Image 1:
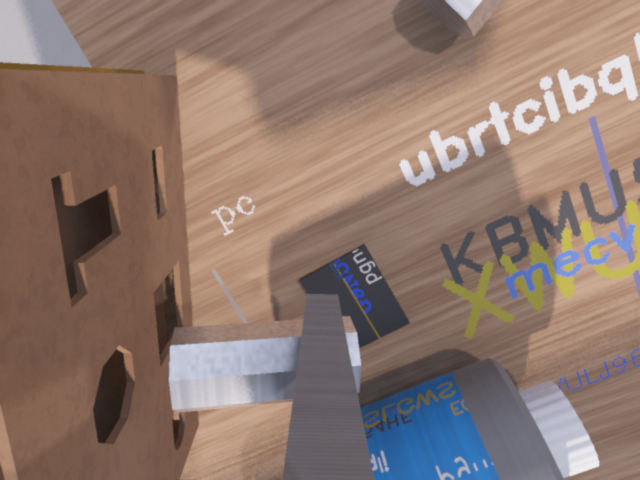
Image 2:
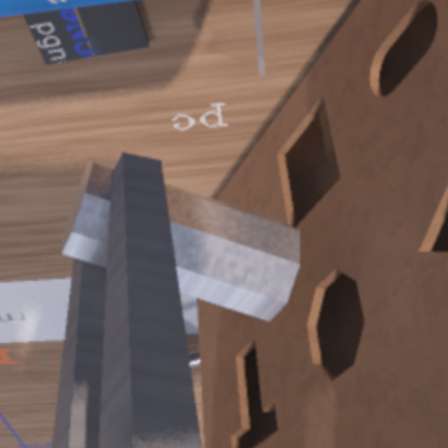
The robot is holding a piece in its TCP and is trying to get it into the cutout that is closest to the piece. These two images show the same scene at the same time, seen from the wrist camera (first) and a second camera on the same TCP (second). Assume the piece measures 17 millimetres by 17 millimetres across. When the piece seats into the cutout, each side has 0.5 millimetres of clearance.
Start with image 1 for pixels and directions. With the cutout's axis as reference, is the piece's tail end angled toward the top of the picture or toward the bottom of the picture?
up
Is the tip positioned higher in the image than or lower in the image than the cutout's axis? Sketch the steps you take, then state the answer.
Tip at (176, 369), cutout at (116, 394)
Gap along the axis ≈ 9.5 mm
Pushed straight in, it lands at (132, 368)
Its miss has a component of 26.5 px toward the top of the picture
Scale that way ≈ 5.05 px/mm
Offset = 26.5 / 5.05 = 5.2 mm
Answer: higher
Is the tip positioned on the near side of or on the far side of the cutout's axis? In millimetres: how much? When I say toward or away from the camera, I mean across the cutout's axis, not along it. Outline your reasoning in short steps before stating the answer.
Image 1: tip at (176, 369), cutout at (116, 394)
Image 2: tip at (279, 271), cutout at (334, 323)
Let g be the gap along the axis, d the offset away from image 1's camera, and s the offset downward in image 1
s ≈ -5.2 mm
In image 1 it looks 11.3 mm out along the axis: 0.93 g + 0.37 d + 0.01 s = 11.3
In image 2 it looks -7.3 mm across the axis (down is positive): -0.99 d + 0.13 s = -7.3
Solving: g = 9.5 mm, d = 6.7 mm
Answer: 6.7 mm to the far side
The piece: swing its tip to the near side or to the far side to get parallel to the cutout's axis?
far side
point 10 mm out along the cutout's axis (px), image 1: (166, 396)
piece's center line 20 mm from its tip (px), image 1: (268, 362)
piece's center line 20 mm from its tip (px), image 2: (176, 237)
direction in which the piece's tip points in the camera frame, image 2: [0.95, 0.32, 0.05]
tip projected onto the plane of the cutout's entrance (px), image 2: (326, 280)
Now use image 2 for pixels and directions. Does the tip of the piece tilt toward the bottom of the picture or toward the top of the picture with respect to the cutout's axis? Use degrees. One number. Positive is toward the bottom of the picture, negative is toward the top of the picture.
7
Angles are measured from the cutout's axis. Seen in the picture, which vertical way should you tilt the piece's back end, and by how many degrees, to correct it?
Down, 7°
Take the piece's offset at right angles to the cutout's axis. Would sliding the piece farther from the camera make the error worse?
Yes
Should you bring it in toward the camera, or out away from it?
In toward the camera
